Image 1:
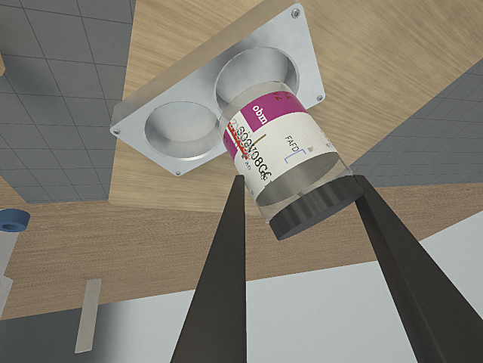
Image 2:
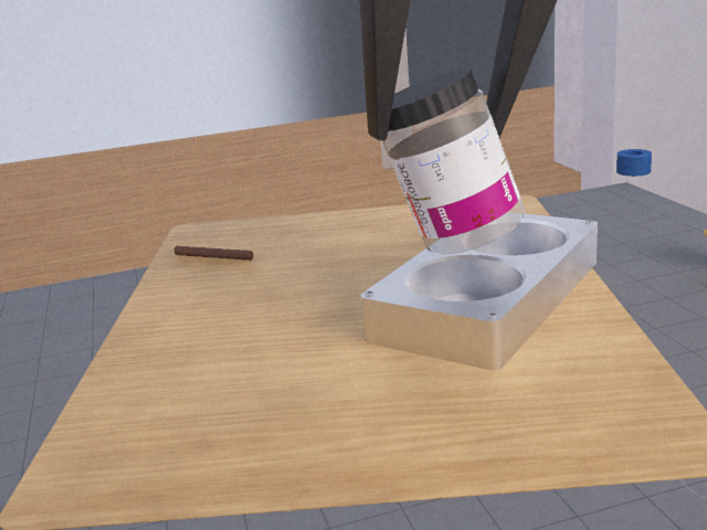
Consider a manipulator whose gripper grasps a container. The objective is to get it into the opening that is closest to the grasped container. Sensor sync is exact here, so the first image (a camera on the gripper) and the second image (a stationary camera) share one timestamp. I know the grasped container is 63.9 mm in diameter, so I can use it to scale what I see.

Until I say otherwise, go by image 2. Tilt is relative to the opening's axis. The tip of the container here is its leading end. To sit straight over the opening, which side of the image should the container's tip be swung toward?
Left
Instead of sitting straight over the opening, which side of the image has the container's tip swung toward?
Right
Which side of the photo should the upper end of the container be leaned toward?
The right.
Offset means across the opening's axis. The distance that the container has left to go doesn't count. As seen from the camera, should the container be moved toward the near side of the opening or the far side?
near
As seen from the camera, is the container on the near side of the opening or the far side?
far
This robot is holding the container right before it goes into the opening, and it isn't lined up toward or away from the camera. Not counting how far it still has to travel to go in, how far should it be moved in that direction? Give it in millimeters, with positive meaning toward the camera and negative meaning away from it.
+4.9 mm
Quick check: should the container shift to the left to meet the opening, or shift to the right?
It should shift to the left.
